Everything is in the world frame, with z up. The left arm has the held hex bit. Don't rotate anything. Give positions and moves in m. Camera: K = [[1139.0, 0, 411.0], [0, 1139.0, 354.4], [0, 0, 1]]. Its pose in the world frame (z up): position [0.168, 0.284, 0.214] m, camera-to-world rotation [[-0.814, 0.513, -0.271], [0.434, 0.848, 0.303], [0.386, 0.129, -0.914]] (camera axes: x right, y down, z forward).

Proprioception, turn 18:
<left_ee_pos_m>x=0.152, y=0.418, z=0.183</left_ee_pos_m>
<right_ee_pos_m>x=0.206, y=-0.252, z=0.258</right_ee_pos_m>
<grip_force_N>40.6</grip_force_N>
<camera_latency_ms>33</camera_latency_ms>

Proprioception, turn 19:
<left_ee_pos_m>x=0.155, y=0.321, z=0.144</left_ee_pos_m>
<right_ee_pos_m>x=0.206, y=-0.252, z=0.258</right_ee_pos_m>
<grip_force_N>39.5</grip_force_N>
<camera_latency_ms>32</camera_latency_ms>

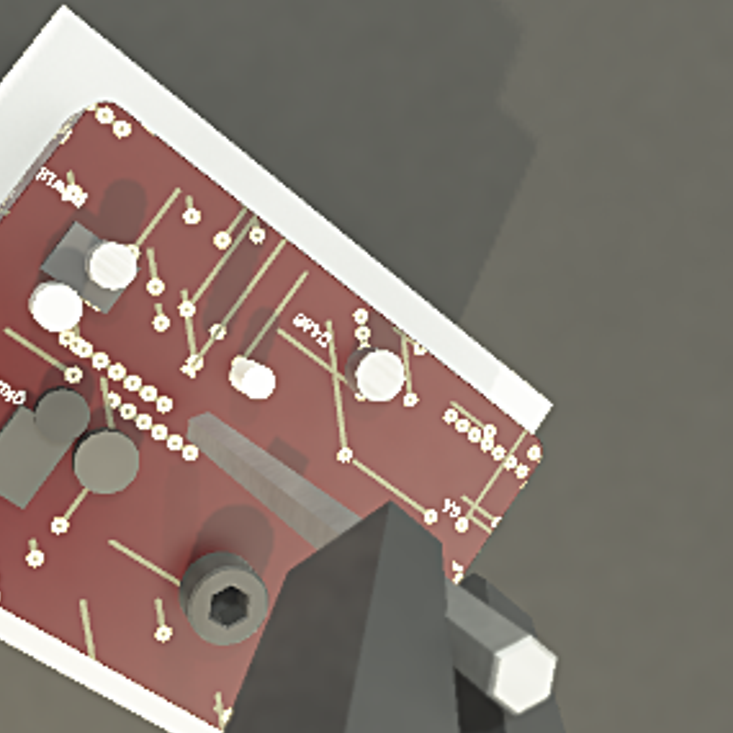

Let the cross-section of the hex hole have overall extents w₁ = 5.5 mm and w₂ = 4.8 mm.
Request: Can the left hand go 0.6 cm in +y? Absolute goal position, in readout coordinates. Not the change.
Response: x=0.155, y=0.327, z=0.144
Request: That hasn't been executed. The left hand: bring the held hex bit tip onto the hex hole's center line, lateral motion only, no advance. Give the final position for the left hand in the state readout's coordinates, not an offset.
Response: x=0.163, y=0.344, z=0.144
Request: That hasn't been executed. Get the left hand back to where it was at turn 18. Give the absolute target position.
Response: x=0.152, y=0.418, z=0.183
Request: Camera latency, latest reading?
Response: 32 ms
